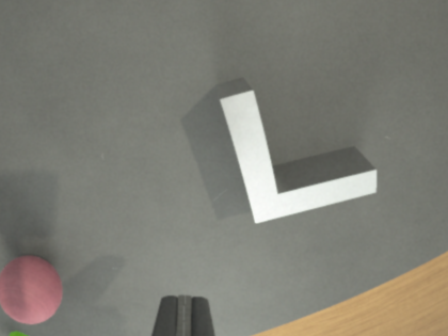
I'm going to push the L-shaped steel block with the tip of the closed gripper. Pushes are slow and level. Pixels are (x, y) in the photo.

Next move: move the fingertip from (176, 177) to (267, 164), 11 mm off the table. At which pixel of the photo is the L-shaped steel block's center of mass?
(284, 163)

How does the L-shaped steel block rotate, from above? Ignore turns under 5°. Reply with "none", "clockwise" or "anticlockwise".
none
